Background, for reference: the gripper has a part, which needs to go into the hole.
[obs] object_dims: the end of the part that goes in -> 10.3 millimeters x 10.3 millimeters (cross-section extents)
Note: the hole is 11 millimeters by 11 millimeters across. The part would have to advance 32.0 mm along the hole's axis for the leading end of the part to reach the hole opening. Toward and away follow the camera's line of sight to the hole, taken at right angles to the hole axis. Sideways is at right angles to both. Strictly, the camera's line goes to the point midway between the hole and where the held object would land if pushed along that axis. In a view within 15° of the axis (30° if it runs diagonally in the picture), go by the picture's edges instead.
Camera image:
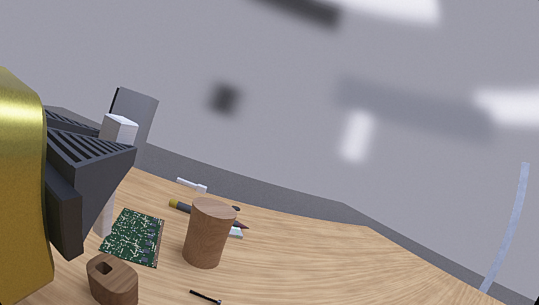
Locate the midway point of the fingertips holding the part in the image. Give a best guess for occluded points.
[120, 148]

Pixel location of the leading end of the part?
[101, 231]

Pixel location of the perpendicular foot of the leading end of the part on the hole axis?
[102, 232]

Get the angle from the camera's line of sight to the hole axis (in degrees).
44°

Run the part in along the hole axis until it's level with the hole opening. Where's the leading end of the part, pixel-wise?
[103, 267]

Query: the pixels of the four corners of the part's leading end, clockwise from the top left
[91, 229], [101, 224], [112, 233], [101, 239]

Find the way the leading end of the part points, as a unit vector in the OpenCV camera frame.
[-0.38, 0.93, 0.00]

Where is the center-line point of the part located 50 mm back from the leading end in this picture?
[111, 156]

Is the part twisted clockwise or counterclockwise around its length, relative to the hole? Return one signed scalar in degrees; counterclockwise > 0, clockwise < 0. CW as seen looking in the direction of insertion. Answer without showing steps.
0

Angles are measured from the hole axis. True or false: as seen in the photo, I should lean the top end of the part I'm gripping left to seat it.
True

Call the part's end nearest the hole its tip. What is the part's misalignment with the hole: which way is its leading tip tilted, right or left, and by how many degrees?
Left, 2 degrees

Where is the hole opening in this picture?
[103, 267]
